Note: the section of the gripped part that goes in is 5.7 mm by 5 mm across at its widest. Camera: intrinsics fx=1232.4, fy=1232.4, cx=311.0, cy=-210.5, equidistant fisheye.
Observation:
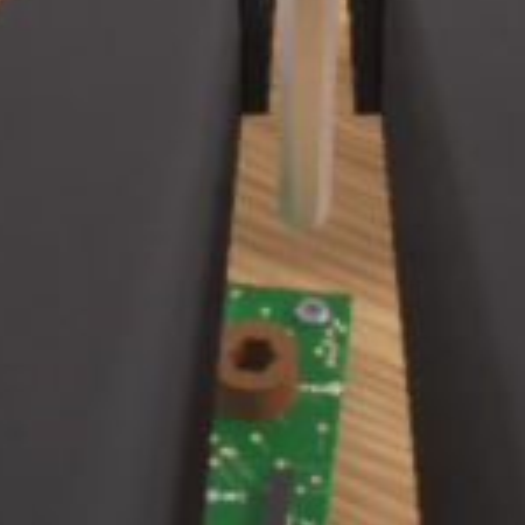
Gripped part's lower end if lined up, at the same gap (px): (250, 192)
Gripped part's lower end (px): (304, 215)
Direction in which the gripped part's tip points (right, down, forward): [-0.02, 0.88, 0.47]
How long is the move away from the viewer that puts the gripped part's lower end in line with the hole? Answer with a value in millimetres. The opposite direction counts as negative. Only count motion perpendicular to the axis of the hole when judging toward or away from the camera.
3.7
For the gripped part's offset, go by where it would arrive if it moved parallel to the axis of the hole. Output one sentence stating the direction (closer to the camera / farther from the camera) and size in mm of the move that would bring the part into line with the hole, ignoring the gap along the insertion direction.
Move it 3.7 mm farther from the camera.
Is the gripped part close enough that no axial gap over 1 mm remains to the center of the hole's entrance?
No
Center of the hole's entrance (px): (252, 354)
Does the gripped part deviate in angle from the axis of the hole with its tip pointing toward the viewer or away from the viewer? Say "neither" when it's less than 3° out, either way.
neither
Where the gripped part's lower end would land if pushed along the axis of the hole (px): (300, 375)
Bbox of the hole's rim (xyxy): [229, 336, 276, 371]
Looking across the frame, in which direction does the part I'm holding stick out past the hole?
To the right.
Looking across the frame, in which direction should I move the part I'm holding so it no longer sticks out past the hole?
To the left.
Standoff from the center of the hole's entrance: 31.0 mm
